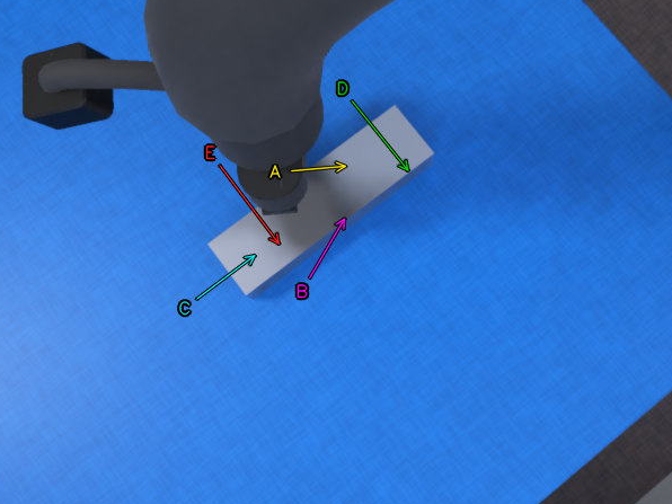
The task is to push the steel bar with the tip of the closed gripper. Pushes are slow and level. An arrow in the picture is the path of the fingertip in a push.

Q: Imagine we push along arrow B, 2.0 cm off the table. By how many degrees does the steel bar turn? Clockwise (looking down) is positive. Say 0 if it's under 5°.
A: 0
